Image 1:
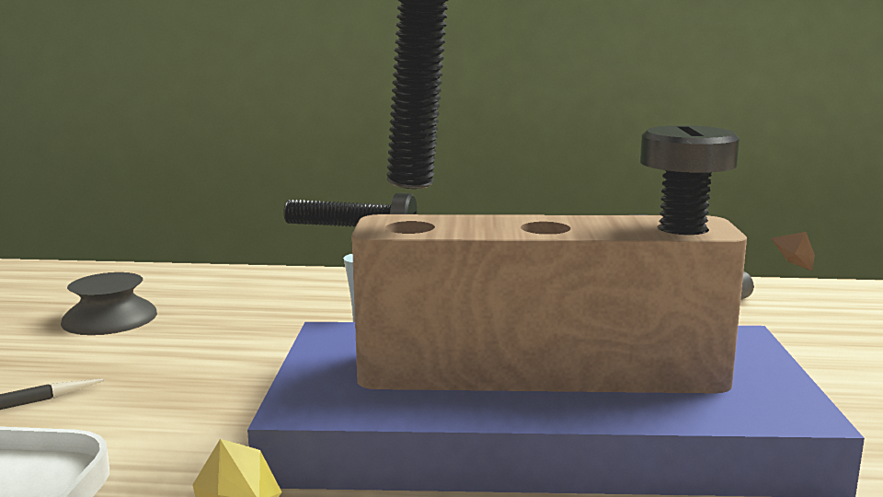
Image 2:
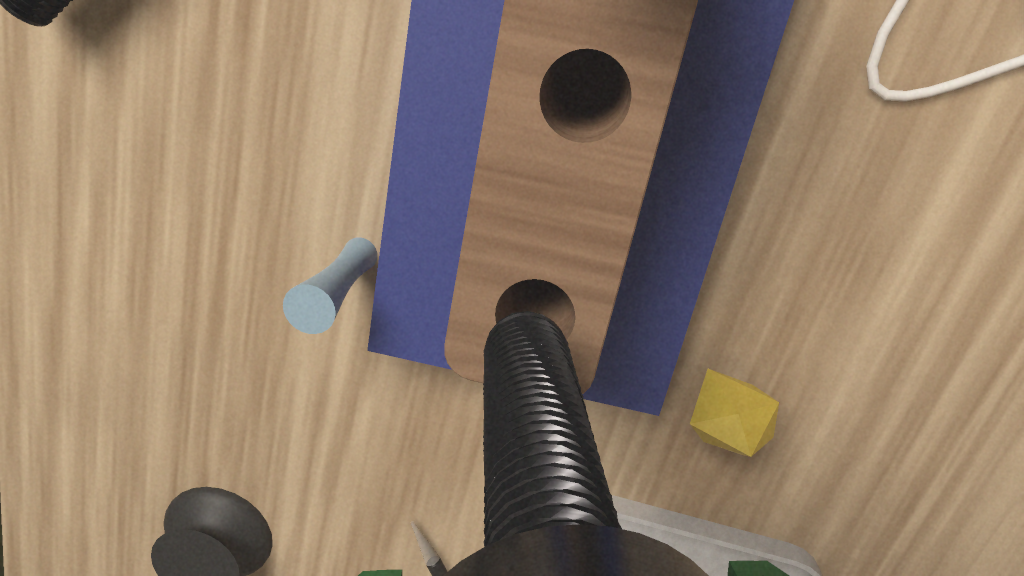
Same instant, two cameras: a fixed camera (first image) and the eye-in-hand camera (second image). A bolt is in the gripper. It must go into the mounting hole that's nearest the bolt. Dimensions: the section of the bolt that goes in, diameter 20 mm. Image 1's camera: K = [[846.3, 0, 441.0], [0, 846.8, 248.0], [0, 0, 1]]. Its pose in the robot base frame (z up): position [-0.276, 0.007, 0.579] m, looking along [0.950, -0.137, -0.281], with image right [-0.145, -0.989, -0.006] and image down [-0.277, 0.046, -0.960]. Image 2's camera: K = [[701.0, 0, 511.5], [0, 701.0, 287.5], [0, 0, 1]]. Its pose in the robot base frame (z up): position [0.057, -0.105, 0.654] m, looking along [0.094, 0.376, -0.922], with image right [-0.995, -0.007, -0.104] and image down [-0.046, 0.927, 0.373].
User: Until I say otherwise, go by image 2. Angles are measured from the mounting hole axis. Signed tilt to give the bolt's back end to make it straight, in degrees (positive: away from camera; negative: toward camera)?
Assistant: +5°

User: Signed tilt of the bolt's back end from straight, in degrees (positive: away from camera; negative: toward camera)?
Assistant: -5°

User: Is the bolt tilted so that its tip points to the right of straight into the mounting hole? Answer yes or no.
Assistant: no

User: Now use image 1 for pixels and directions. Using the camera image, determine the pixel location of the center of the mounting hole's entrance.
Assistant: (410, 227)

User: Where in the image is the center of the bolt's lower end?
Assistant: (409, 181)

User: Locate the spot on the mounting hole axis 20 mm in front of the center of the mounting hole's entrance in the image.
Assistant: (409, 180)

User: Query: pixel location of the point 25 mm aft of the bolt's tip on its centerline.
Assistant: (414, 123)

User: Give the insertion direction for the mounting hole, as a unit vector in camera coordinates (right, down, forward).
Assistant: [0.01, 0.96, 0.28]

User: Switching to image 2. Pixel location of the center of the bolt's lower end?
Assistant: (525, 349)

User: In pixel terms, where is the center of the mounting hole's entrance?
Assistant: (535, 316)

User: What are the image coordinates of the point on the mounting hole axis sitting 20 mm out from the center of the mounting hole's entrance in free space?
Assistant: (528, 351)

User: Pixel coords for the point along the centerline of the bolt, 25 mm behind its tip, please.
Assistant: (532, 397)

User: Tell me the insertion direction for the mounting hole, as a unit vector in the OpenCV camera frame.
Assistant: [0.10, -0.37, 0.92]

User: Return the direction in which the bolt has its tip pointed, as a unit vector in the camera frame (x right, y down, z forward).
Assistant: [-0.04, -0.31, 0.95]

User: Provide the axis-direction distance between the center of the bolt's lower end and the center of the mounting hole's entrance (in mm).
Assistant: 19

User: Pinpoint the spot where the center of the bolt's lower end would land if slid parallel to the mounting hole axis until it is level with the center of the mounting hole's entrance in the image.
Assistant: (532, 315)

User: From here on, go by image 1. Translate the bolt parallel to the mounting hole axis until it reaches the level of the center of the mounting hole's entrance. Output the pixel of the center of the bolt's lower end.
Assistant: (410, 226)
